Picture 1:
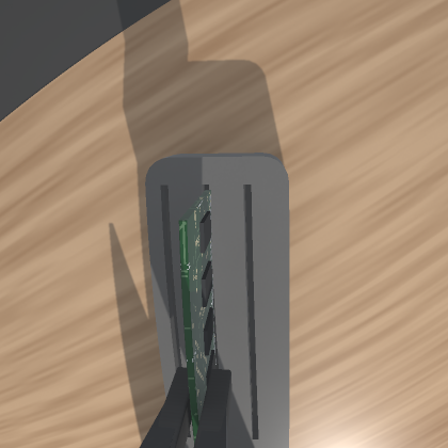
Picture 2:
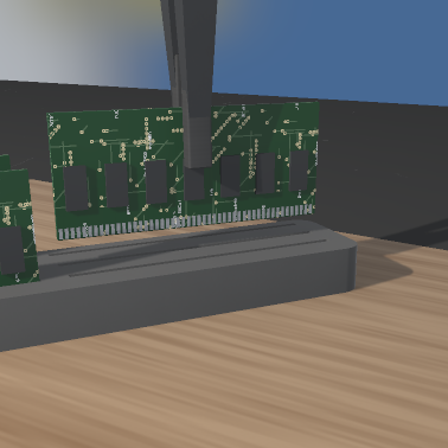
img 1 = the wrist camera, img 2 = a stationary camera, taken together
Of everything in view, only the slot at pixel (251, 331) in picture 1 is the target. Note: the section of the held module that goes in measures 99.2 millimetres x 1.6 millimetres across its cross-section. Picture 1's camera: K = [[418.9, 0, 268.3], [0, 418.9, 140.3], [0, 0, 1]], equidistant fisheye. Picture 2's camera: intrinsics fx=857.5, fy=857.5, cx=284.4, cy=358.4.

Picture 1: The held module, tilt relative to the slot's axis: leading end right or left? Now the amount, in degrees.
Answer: 1° left
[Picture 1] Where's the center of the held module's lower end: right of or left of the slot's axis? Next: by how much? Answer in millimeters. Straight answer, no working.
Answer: 11.9 mm left
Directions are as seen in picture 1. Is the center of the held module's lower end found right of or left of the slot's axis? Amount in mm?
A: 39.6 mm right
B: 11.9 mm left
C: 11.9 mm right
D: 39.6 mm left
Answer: B
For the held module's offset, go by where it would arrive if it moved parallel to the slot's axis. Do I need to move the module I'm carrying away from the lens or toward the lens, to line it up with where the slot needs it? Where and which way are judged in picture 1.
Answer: I need to move it toward the lens.
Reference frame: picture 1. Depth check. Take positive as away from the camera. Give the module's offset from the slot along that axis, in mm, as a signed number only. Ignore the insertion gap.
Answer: +1.9
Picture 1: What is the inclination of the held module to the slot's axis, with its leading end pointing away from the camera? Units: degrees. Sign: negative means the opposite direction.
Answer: 1
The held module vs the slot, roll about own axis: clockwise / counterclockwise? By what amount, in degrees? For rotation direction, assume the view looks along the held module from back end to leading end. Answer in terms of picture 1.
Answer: 1° clockwise
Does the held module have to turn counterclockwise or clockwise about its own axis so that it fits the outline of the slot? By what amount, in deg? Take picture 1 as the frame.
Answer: 1° counterclockwise
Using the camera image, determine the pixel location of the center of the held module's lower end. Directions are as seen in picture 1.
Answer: [212, 342]
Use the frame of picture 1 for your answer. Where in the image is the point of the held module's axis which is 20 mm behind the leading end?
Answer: [205, 376]
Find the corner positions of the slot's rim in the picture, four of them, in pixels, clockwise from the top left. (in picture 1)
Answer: [243, 190], [251, 190], [258, 436], [252, 436]
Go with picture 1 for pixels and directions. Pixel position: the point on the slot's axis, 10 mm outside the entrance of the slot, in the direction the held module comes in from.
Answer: [250, 346]
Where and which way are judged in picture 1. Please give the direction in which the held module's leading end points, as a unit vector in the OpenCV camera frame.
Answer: [-0.03, -0.03, 1.00]
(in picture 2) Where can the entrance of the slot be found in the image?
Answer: [208, 256]
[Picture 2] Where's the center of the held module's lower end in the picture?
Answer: [194, 225]
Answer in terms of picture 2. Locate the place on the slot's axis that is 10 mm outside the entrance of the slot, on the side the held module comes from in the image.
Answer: [207, 229]
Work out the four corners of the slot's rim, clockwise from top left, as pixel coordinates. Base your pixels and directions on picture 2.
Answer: [73, 274], [322, 239], [325, 241], [75, 276]
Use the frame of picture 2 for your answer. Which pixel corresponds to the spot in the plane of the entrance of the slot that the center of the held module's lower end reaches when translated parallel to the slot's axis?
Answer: [194, 248]
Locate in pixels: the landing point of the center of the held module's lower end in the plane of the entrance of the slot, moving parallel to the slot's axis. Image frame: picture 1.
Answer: [215, 331]
